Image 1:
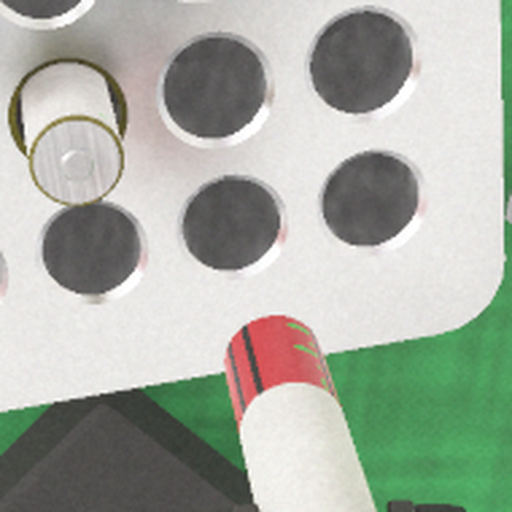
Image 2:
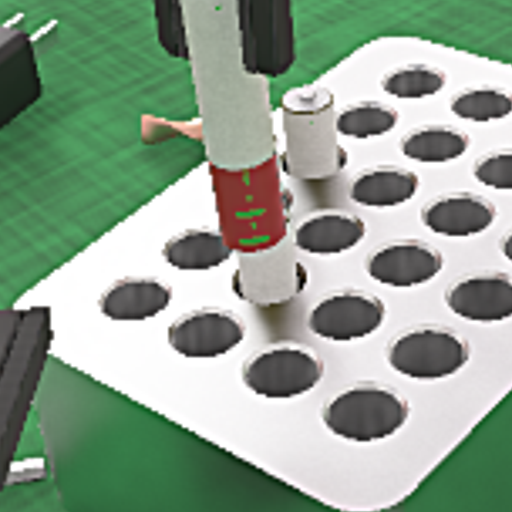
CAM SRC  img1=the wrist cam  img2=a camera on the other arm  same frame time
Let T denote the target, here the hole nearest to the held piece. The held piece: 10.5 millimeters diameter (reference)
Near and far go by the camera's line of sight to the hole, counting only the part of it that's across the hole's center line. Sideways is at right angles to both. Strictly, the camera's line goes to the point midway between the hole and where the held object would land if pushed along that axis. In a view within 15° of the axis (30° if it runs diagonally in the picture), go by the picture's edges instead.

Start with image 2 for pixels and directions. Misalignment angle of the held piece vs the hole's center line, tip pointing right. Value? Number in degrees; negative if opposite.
1.0
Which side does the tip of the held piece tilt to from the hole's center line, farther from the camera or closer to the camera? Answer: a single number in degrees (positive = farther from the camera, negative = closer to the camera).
-2.3
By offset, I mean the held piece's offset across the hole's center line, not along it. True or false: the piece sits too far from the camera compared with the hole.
False
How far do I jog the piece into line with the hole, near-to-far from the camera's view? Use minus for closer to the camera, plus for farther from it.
+1.1 mm
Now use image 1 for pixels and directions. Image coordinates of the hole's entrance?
(232, 228)
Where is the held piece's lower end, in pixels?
(272, 357)
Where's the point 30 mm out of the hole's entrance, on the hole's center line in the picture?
(274, 341)
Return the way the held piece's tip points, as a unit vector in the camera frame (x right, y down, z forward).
[-0.07, -0.53, 0.84]
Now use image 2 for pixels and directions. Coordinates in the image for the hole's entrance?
(281, 369)
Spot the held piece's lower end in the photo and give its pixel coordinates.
(253, 234)
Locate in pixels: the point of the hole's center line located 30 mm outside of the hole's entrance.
(264, 227)
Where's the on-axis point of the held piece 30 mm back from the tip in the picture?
(227, 63)
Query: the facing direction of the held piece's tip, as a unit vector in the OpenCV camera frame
[0.15, 0.80, 0.58]
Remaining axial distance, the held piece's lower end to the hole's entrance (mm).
29.8 mm
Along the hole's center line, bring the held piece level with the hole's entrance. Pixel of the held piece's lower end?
(272, 375)
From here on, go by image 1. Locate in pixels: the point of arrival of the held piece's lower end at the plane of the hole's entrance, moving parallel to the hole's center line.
(230, 244)
